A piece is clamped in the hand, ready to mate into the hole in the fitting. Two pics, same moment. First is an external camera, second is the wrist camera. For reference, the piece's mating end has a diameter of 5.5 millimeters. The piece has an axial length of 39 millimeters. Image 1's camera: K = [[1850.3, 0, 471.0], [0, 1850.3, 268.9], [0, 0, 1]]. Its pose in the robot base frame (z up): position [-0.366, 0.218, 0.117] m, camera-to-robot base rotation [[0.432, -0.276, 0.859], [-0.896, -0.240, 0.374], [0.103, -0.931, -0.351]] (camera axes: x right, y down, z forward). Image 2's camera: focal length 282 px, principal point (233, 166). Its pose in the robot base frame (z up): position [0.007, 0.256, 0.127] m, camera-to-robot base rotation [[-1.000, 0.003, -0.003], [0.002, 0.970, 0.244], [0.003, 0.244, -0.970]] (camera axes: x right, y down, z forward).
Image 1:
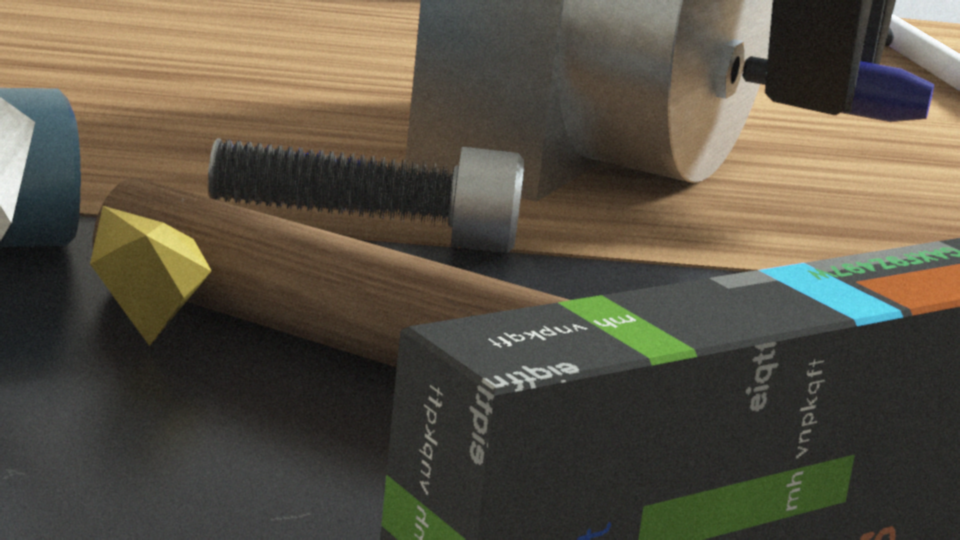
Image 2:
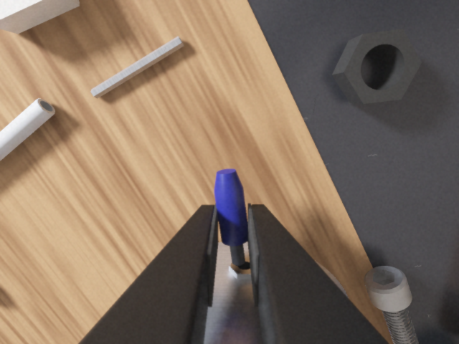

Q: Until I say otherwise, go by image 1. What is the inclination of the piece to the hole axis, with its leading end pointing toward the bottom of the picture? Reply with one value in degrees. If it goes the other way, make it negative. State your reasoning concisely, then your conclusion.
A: Leading end at (744, 68)
30 mm back along its center line: (887, 94)
If it were straight, that would be at (884, 97)
The difference has a component of 4.0 px toward the top of the picture
At about 4.92 px/mm, that's 4.0 / 4.92 = 0.8 mm
Its tail end leans asin(0.8 / 30) = 2° that way, so its leading end points toward the bottom of the picture
Answer: 2
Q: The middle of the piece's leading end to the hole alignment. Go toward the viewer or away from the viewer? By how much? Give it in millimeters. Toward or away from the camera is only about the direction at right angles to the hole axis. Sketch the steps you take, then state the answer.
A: Image 1: leading end at (744, 68), hole at (735, 70)
Image 2: leading end at (238, 263), hole at (244, 265)
Let g be the gap along the axis, d the offset away from image 1's camera, and s the offset downward in image 1
s ≈ -0.8 mm
In image 1 it looks 1.8 mm out along the axis: 0.96 g + 0.27 d = 1.8
In image 2 it looks -2.4 mm across the axis (right is positive): -0.98 d + 0.19 s = -2.4
Solving: g = 1.2 mm, d = 2.3 mm
Answer: Toward, 2.3 mm
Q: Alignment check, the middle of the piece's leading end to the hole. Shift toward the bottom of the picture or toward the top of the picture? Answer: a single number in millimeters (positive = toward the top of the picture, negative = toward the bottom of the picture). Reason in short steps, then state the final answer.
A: Leading end at (744, 68), hole at (735, 70)
Gap along the axis ≈ 1.2 mm
Pushed straight in, it lands at (738, 66)
Its miss has a component of 3.7 px toward the top of the picture
Scale that way ≈ 4.81 px/mm
Offset = 3.7 / 4.81 = 0.8 mm
Answer: -0.8
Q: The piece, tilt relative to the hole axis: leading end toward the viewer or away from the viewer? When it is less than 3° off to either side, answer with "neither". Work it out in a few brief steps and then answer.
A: If it were straight, the piece would be seen about 75° from end-on
It's seen about 82° from end-on
Its tail end leans 82 - 75 = 7° away from the viewer, so its leading end points toward the viewer
Answer: Toward
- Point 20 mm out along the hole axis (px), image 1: (827, 89)
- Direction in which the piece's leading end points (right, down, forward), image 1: [-0.94, -0.21, 0.26]
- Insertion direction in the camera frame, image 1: [-0.90, -0.24, 0.37]
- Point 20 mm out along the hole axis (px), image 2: (245, 220)
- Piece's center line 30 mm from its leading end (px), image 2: (229, 193)
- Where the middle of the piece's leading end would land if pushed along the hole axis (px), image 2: (238, 265)
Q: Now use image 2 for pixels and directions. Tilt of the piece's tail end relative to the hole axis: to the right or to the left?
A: Left
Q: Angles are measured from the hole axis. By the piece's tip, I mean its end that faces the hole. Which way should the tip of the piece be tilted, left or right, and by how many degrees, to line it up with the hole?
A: Left, 7 degrees
